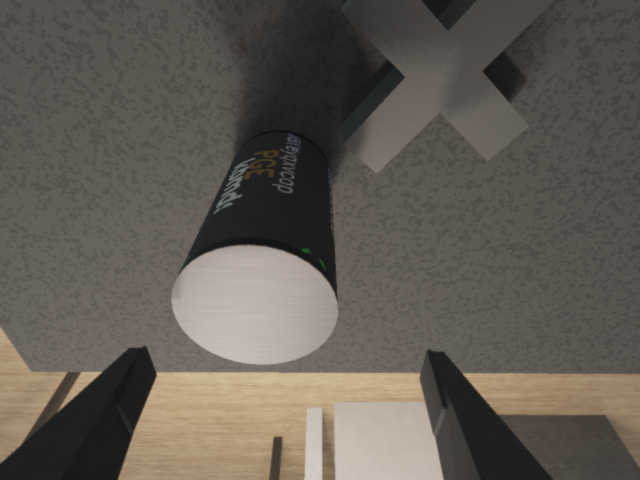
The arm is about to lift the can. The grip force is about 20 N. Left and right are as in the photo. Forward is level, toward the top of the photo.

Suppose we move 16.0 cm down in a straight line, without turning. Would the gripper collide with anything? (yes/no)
yes
